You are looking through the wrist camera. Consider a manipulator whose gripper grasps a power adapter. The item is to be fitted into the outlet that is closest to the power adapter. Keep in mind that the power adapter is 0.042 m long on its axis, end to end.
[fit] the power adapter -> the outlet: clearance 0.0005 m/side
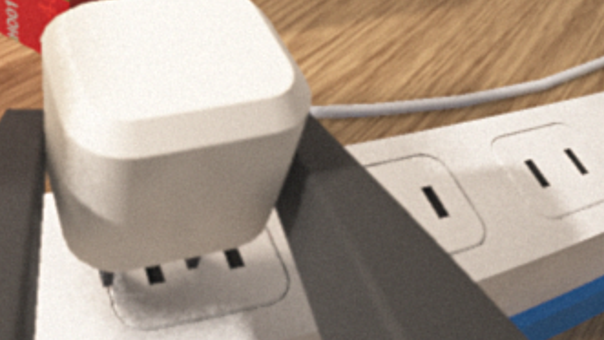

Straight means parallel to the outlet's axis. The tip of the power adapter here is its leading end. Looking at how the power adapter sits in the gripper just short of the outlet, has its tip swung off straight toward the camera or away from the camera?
Its tip has swung 3° away from the camera.

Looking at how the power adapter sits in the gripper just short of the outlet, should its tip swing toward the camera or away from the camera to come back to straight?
Its tip should swing 3° toward the camera.

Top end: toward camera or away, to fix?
away

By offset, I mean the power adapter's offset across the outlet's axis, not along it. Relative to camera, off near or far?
Near

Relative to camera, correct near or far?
Far

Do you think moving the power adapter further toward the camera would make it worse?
Yes

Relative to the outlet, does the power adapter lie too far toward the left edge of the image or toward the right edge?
It lies too far toward the left edge.

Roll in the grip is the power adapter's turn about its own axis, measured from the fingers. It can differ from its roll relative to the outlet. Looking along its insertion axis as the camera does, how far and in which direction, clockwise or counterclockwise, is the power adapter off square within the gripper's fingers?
It's 12° counterclockwise off square in the fingers.
